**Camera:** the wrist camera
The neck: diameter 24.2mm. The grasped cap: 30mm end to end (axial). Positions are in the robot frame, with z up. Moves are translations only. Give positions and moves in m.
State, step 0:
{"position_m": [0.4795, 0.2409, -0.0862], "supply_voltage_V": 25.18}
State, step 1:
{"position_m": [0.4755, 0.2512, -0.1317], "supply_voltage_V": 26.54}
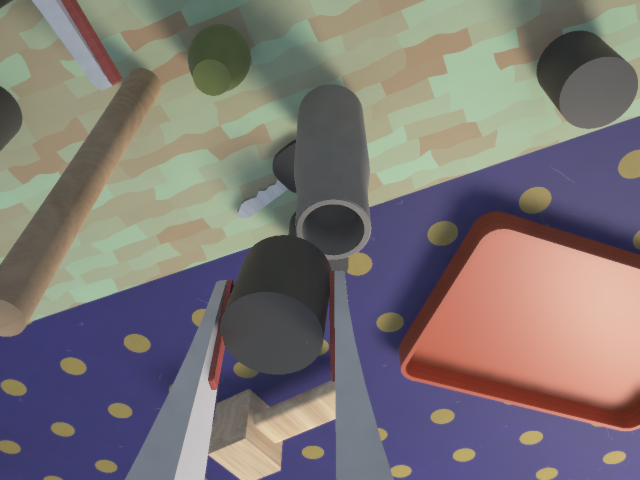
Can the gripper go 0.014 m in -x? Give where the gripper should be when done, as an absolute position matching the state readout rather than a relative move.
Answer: [0.4615, 0.2512, -0.1317]

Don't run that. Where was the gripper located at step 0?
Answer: [0.4795, 0.2409, -0.0862]

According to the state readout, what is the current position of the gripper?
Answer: [0.4755, 0.2512, -0.1317]

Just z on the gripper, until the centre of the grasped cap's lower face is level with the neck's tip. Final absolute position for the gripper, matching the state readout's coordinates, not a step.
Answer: [0.4755, 0.2512, -0.1428]
